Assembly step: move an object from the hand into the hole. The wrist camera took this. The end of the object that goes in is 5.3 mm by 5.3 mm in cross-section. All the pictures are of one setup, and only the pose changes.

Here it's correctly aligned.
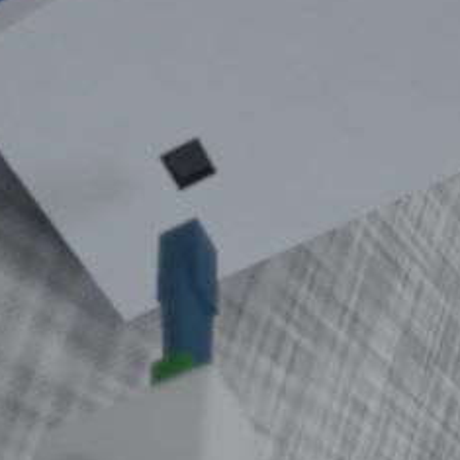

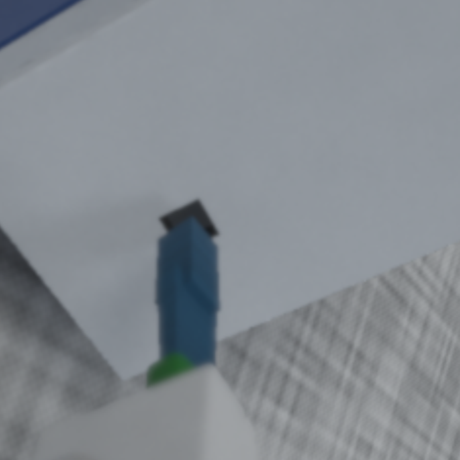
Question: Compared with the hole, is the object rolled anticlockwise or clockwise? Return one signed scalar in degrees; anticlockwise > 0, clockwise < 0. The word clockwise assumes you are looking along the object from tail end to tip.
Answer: +9

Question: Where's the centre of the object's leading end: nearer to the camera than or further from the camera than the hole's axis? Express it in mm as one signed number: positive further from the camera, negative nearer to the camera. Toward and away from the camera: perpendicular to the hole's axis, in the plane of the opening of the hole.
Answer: -2.2

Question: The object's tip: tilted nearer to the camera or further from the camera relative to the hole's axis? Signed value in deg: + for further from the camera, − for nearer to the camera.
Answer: 0

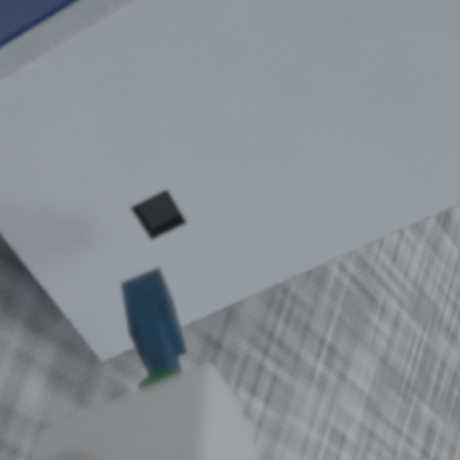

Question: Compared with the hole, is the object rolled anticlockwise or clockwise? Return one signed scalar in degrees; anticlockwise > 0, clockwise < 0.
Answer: -9

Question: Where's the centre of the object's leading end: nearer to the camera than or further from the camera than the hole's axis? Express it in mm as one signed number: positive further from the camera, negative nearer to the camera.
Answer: -0.1

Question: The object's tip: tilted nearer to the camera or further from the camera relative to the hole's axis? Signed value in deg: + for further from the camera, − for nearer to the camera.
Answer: +8

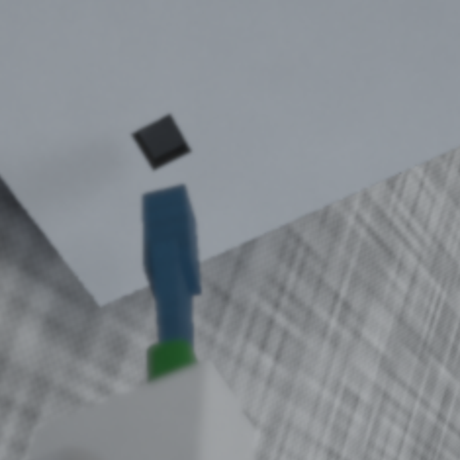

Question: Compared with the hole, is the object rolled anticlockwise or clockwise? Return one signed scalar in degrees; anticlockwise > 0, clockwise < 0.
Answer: -14

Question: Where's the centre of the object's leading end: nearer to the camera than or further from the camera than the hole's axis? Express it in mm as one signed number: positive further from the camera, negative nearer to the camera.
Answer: -0.8

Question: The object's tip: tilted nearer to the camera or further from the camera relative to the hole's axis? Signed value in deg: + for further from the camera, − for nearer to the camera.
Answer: -5

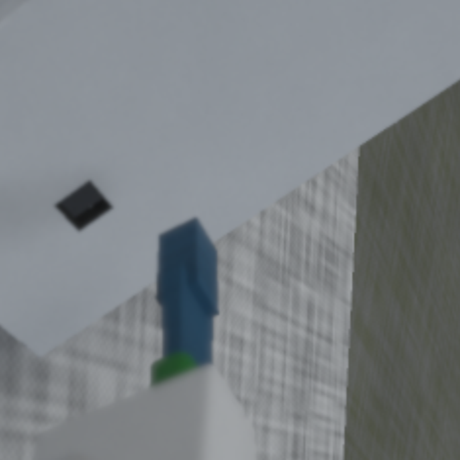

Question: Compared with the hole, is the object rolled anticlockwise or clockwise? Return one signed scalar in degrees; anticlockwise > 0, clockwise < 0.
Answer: -2

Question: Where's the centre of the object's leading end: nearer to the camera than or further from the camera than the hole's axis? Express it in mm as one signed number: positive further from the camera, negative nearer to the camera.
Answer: -1.5

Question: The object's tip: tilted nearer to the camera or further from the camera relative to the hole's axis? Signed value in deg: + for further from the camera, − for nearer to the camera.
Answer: +13

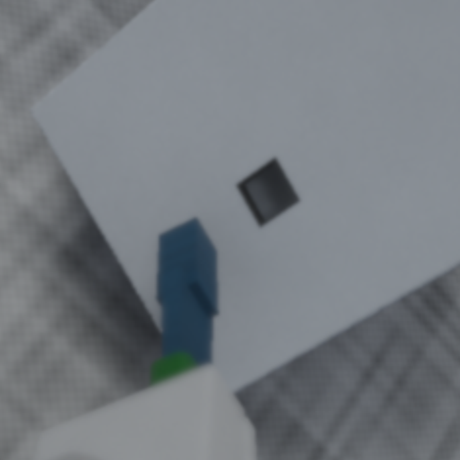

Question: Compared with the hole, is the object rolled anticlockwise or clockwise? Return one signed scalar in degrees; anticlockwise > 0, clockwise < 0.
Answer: -10

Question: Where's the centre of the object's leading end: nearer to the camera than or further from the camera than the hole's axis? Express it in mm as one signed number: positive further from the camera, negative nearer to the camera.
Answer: +10.2

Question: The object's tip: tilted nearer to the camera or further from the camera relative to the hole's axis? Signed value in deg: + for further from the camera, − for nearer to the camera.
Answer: +15

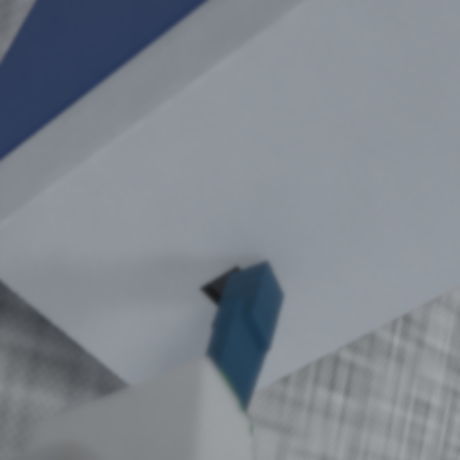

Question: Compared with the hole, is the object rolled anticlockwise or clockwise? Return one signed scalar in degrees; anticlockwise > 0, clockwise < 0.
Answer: -8

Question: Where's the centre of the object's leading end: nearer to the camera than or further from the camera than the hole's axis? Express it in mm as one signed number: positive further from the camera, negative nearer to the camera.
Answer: -1.8

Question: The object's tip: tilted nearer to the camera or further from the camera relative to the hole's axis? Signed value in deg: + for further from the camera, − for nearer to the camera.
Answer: +15

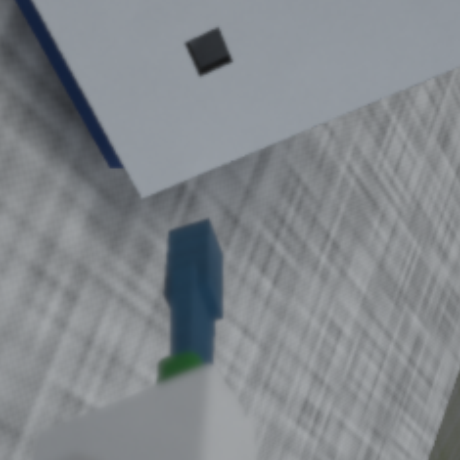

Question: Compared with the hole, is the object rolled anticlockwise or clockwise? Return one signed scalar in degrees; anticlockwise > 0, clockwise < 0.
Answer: -5

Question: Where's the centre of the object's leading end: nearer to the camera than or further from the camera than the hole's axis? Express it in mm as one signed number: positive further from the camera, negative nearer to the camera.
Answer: +1.0

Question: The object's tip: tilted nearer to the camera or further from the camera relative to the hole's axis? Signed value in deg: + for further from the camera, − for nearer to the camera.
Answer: 0
